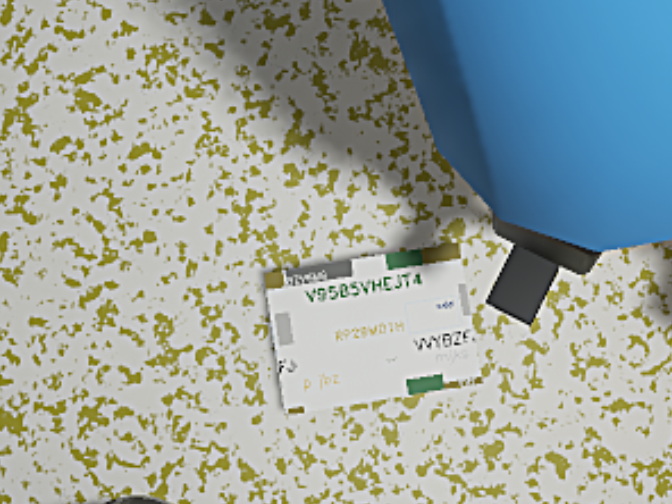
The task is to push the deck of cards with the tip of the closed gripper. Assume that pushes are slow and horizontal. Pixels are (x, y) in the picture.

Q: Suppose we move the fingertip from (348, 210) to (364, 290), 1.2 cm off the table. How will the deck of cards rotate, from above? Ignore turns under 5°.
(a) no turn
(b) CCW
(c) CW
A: a
